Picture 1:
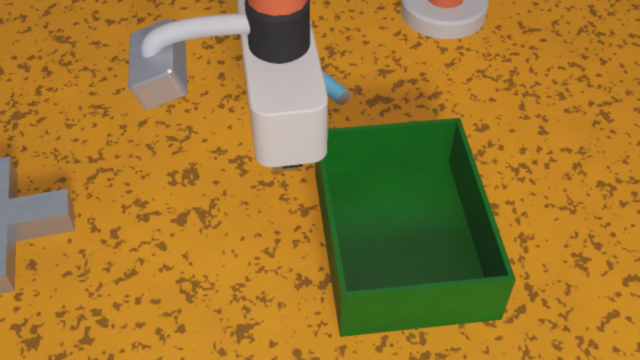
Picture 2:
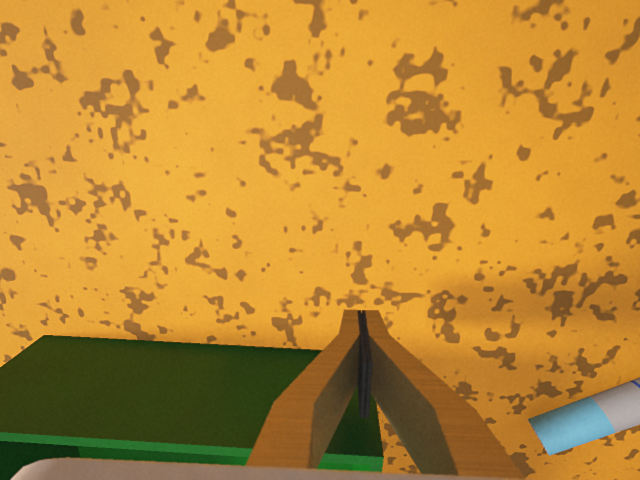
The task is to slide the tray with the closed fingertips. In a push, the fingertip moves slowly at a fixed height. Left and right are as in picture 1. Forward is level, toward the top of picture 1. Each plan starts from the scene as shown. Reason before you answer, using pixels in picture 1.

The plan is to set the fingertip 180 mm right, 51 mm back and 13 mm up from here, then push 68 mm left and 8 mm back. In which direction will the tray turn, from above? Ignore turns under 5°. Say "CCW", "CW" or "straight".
Center of mass: [402, 226]
Path: [515, 203] to [429, 211]
The line of the push goes through the center of mass.
That leaves almost no lever to turn it.
Answer: straight

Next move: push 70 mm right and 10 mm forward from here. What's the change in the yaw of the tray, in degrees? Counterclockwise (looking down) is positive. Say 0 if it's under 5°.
Center of mass: [402, 226]
Path: [285, 165] to [368, 156]
Looking along the push, its line passes 74 mm left of the center of mass.
Pushing on the left turns it clockwise.
Answer: -25

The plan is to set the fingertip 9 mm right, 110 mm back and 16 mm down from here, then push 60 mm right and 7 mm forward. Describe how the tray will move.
Center of mass: [402, 226]
Path: [294, 288] to [373, 280]
Looking along the push, its line passes 38 mm right of the center of mass.
Pushing on the right turns it counterclockwise.
Answer: It slides, and turns counterclockwise by about 10° (seen from above).
